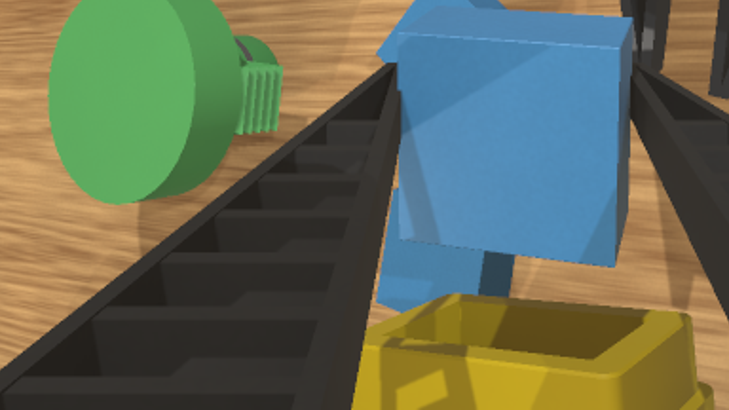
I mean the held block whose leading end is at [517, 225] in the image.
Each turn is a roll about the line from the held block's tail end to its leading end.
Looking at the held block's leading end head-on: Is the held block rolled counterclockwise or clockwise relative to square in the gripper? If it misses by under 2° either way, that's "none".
counterclockwise
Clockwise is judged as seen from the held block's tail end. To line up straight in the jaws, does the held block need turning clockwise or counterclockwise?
counterclockwise
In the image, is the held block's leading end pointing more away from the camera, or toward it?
away
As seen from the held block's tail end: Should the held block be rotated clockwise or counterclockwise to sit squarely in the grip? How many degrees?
counterclockwise, 15°
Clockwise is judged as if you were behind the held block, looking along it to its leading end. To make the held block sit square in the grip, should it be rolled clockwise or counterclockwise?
counterclockwise
